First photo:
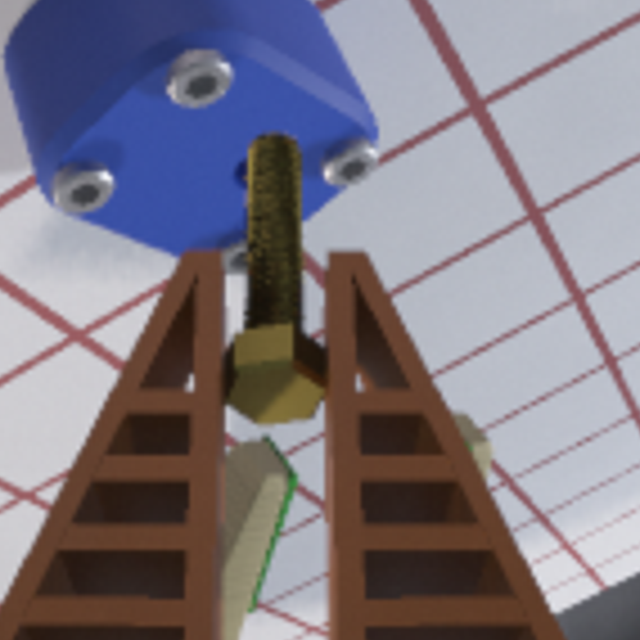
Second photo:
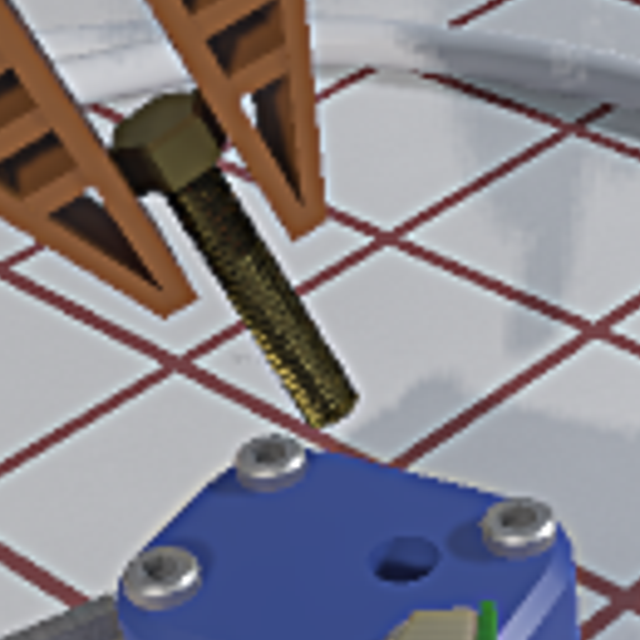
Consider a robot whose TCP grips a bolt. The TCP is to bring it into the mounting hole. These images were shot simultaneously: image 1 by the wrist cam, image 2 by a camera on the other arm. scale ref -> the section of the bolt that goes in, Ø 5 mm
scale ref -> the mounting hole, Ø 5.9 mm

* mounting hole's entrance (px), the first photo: (260, 170)
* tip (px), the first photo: (274, 150)
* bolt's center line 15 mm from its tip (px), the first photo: (274, 270)
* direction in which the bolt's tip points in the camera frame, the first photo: [0.00, -0.78, 0.62]
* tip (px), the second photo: (333, 409)
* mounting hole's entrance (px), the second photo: (403, 559)
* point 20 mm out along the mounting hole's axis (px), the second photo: (373, 349)
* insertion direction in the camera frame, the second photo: [0.05, 0.75, 0.66]
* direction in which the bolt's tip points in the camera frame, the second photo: [0.39, 0.69, 0.62]
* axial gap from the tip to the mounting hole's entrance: 7 mm
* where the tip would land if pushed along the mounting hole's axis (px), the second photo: (345, 482)
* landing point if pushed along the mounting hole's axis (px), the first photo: (249, 94)

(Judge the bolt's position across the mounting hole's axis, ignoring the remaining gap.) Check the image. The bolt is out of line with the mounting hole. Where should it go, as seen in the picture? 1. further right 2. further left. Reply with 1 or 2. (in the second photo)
1

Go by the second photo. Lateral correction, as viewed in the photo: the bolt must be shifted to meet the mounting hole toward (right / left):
Right

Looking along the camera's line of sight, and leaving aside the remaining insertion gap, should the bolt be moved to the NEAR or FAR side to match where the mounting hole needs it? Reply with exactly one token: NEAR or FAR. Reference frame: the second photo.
NEAR

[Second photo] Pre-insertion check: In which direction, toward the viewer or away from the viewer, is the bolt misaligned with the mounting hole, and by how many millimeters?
Away from the viewer, 11 mm

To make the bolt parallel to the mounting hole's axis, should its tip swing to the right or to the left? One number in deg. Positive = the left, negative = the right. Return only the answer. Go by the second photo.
19.9

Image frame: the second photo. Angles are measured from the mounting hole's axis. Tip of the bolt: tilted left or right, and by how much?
Right by 19.9°
